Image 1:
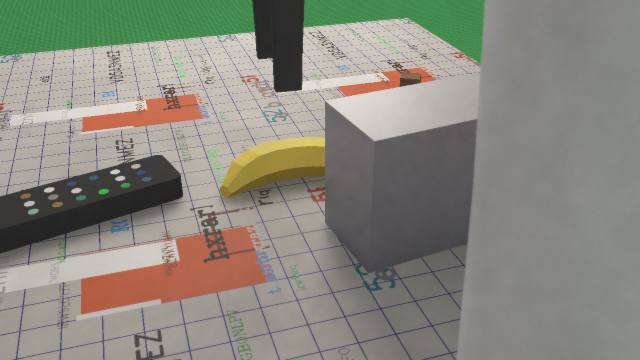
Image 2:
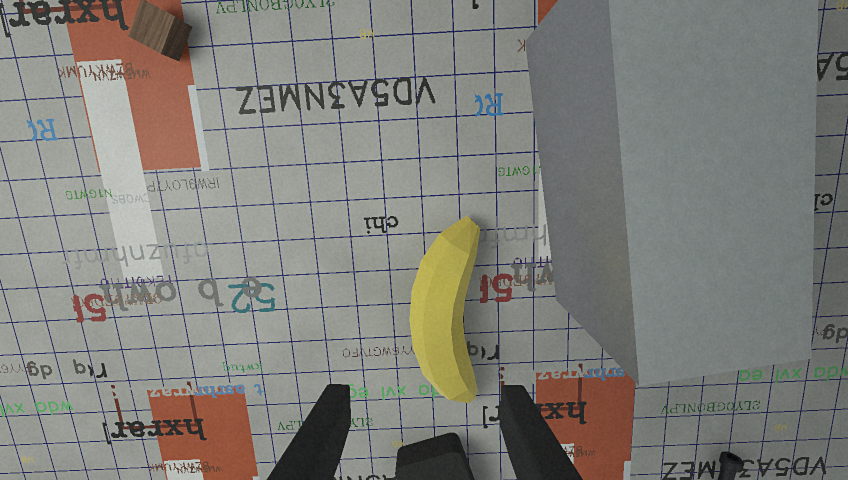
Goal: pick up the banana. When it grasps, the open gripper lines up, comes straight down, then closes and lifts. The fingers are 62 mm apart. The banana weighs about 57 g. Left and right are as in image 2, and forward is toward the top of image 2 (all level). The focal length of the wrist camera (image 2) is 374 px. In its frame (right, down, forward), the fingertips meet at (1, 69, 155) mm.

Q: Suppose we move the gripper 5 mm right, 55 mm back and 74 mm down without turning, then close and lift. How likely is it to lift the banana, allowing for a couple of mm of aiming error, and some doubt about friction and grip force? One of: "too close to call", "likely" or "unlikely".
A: unlikely

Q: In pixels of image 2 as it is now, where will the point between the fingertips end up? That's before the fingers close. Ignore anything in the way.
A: (432, 410)

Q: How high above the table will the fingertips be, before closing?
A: 11 mm
